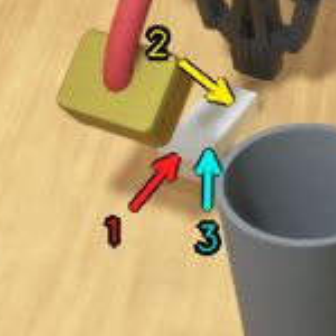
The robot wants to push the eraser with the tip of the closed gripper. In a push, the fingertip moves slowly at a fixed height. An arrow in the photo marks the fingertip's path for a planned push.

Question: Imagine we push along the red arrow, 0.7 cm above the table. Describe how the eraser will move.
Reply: It slides along with almost no turn.
